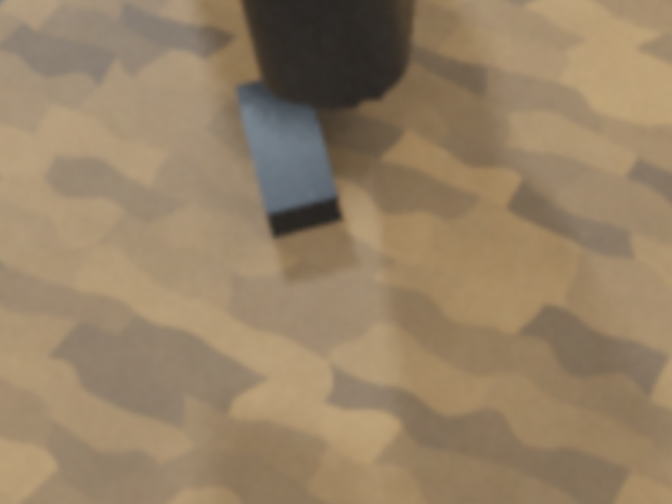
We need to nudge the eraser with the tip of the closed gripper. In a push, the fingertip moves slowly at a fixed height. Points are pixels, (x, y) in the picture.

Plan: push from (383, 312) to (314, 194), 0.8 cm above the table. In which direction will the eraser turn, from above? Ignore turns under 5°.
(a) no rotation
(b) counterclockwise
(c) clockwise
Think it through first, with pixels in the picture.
In the picture, it goes mostly up.
The center of mass is at (288, 152). Projected to the push's height, it's at (287, 148).
The push's line passes through the center of mass.
Pushing up, through the center of mass, slides it with almost no turn.
Answer: a
